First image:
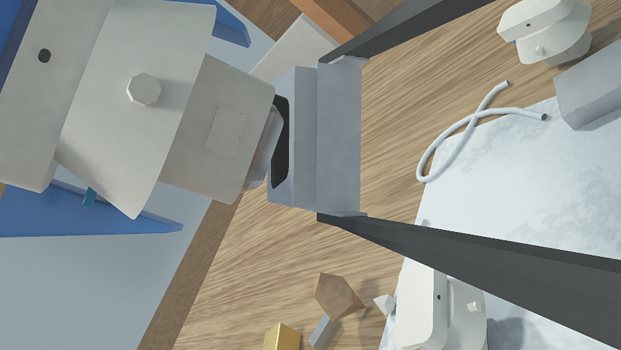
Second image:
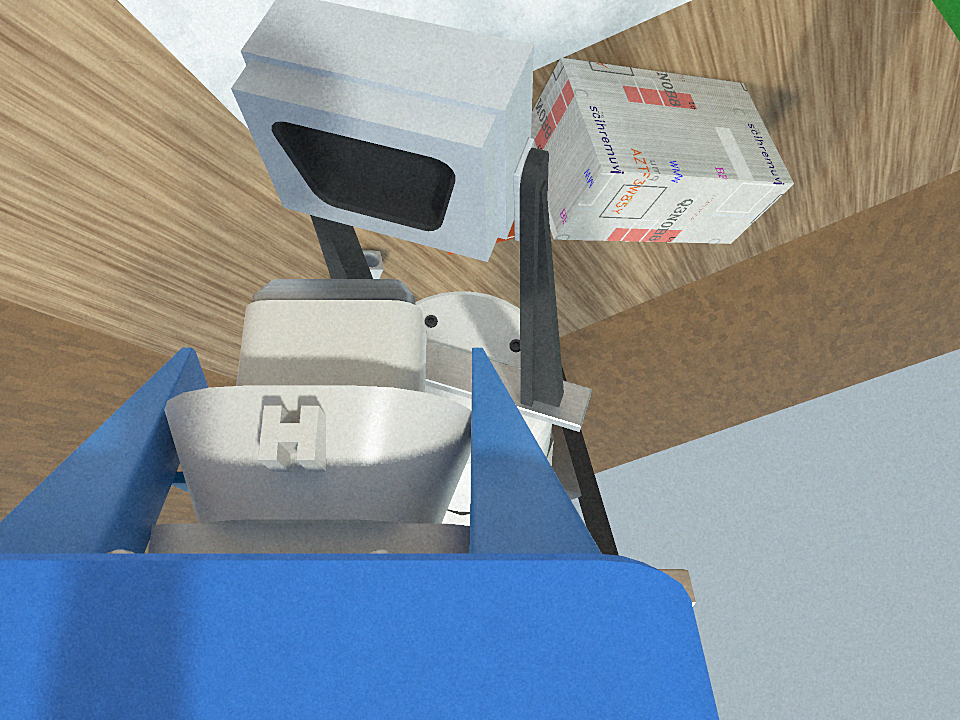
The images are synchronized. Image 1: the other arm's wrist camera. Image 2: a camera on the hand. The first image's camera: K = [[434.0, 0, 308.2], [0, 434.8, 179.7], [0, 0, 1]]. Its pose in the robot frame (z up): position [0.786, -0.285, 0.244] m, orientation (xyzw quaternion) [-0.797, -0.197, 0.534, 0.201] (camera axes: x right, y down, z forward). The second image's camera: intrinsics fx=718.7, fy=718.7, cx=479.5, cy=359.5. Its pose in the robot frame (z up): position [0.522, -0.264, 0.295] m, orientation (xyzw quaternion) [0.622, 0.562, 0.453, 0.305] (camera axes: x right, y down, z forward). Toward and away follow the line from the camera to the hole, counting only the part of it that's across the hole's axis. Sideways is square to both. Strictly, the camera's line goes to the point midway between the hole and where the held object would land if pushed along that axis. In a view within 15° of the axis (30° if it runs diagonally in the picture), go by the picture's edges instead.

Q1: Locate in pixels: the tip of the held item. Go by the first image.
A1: (263, 152)
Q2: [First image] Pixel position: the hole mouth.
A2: (279, 140)
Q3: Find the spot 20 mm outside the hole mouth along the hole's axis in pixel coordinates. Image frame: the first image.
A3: (224, 138)
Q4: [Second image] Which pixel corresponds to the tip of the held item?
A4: (342, 296)
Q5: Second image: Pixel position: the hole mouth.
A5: (369, 182)
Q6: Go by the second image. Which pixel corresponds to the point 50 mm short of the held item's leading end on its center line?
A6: (324, 532)
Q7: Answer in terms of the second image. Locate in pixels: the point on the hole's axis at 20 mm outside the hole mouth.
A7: (325, 265)
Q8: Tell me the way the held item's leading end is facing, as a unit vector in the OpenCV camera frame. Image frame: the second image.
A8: [0.00, -0.94, 0.35]
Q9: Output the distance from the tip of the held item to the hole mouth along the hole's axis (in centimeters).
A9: 1.25 cm
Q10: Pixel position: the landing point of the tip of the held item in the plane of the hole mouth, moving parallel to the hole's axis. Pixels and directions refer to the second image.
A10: (364, 250)
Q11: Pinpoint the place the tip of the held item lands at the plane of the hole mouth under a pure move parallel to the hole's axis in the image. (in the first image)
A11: (302, 153)
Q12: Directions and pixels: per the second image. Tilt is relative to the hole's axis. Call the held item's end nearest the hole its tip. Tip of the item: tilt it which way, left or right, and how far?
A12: 20° to the right
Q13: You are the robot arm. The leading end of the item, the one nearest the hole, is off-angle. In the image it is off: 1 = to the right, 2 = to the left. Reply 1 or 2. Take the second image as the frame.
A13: 2
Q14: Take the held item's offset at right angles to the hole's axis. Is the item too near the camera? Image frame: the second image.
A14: No
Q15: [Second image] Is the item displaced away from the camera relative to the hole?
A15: Yes
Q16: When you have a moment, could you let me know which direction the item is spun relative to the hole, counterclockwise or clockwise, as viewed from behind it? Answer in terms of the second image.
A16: Clockwise
